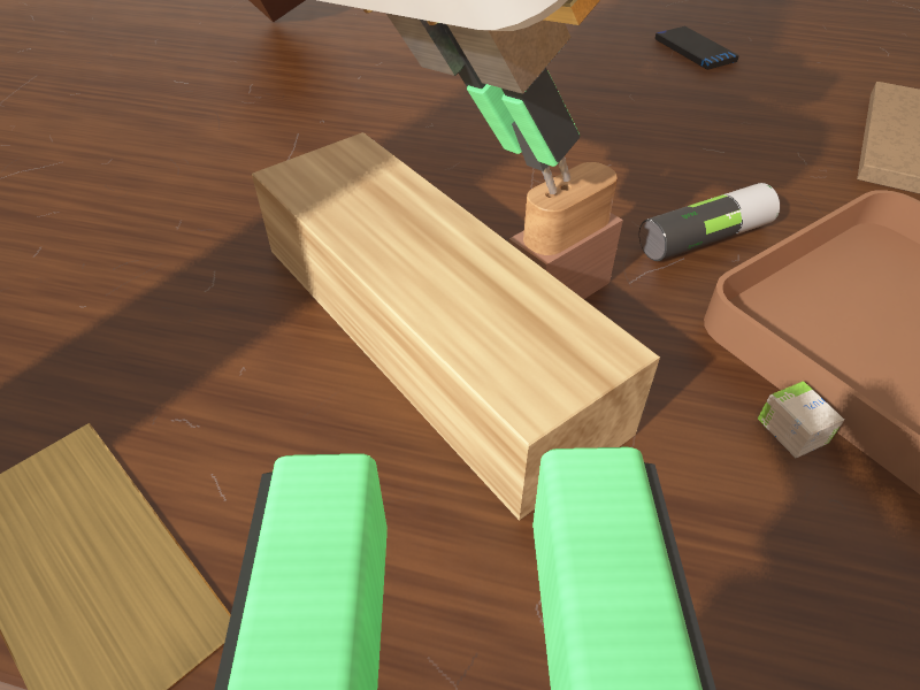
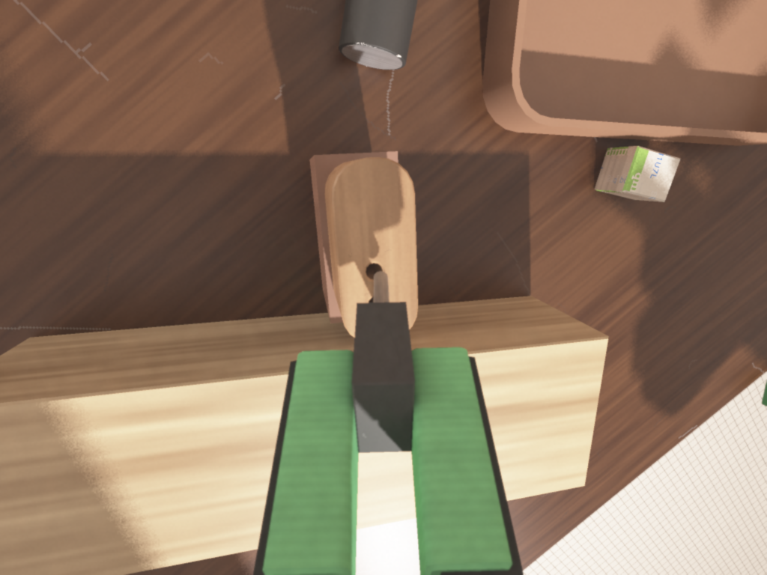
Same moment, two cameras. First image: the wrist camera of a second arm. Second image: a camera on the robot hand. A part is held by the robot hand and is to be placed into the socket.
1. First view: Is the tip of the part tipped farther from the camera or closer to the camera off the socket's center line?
Farther
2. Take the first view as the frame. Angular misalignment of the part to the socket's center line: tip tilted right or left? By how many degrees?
20° right
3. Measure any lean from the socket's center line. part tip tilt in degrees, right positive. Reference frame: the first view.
20
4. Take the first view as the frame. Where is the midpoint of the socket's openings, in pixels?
(558, 190)
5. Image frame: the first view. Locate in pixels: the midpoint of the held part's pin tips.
(560, 185)
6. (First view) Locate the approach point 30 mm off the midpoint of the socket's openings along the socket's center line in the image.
(567, 121)
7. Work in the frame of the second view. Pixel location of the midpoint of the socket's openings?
(375, 288)
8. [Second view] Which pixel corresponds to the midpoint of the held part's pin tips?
(381, 292)
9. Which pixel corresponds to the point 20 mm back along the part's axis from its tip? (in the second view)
(382, 355)
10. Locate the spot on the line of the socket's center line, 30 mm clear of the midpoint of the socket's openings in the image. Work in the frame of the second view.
(410, 340)
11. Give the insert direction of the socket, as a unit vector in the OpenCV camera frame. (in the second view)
[-0.21, -0.27, 0.94]
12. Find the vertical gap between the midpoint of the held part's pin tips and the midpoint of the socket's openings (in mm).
2.9
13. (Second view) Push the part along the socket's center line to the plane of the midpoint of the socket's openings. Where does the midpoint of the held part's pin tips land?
(378, 288)
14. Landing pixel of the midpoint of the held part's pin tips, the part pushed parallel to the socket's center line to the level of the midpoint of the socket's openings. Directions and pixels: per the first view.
(559, 191)
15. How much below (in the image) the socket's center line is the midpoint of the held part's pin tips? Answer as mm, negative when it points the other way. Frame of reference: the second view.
0.1
